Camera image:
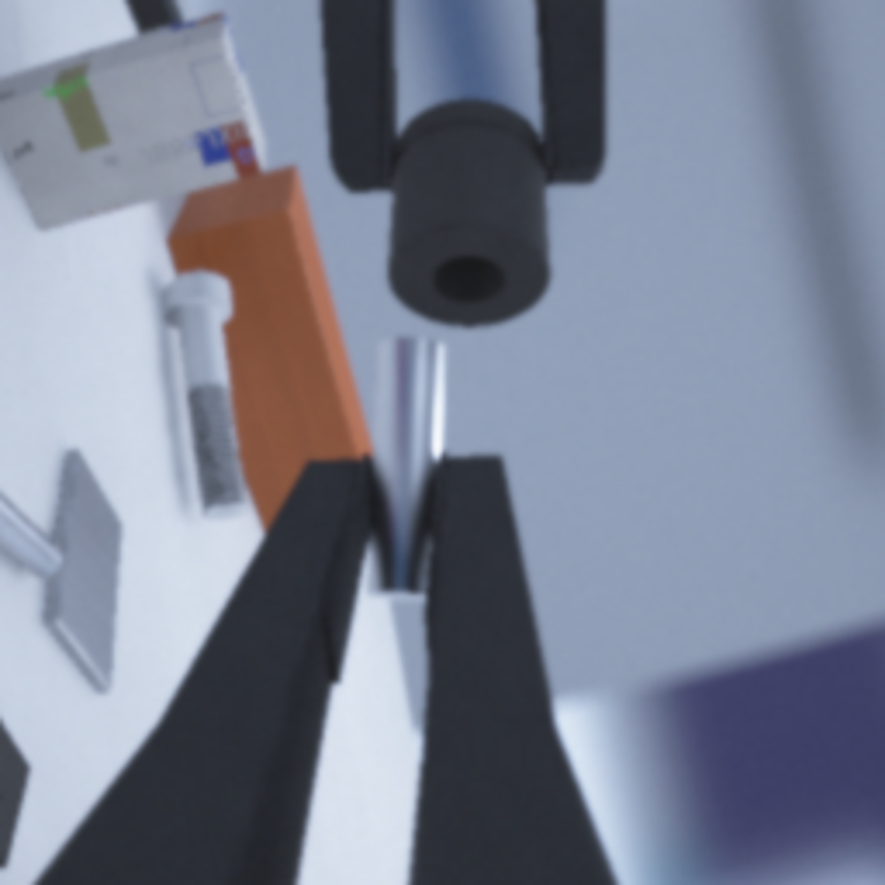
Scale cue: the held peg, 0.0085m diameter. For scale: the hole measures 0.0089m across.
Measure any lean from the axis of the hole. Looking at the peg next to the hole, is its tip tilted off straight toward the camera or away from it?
Its tip is tilted off toward the camera.
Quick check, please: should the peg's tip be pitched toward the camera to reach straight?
No
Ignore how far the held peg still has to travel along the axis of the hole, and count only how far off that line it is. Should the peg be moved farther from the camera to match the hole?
No
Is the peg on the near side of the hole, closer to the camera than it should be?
No
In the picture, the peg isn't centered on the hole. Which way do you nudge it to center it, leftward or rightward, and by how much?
Rightward, 7 mm
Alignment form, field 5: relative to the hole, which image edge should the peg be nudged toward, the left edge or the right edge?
Right edge
